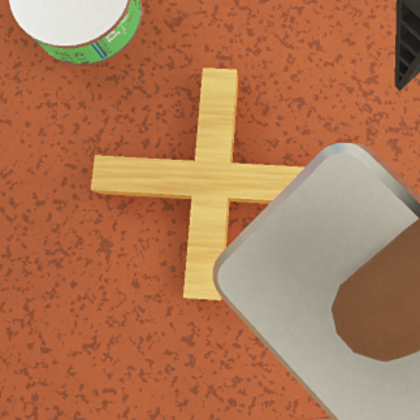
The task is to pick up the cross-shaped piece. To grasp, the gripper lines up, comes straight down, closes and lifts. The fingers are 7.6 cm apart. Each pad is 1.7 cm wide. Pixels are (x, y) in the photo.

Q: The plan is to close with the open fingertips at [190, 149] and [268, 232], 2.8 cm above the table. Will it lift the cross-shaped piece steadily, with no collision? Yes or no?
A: No
